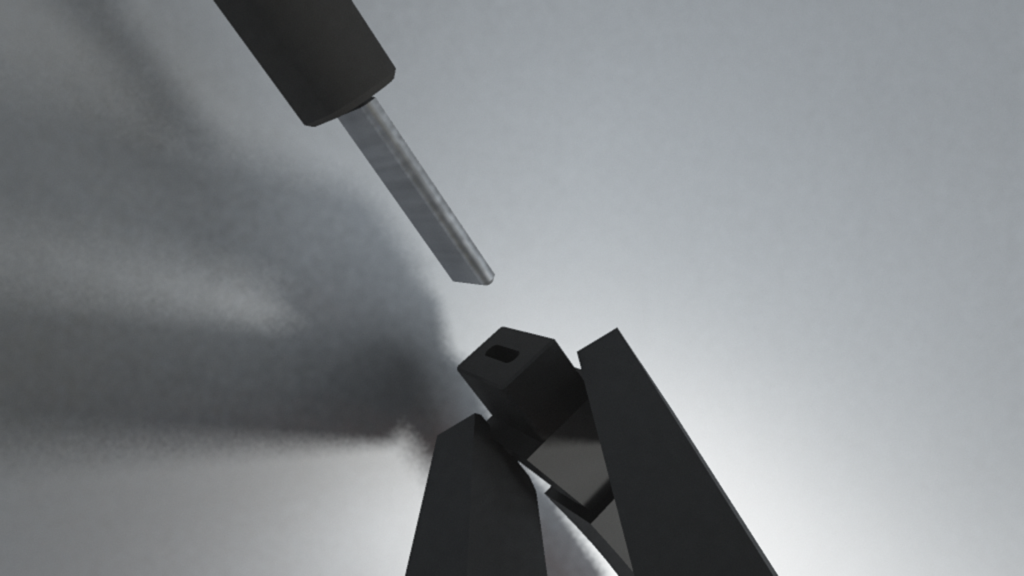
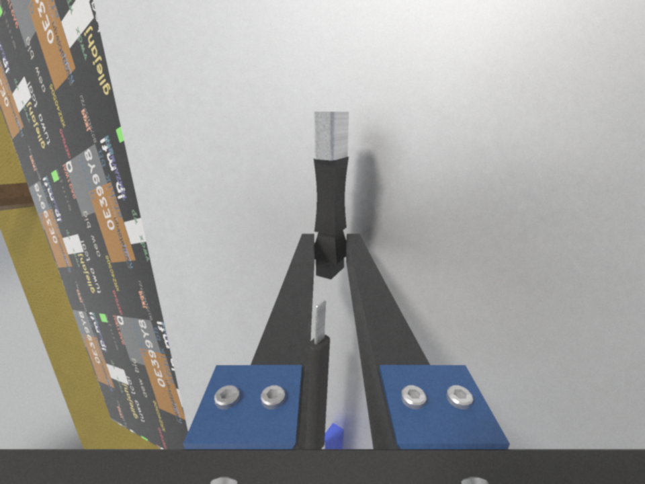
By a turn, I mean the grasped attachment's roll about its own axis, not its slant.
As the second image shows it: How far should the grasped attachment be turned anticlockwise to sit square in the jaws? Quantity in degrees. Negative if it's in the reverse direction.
29
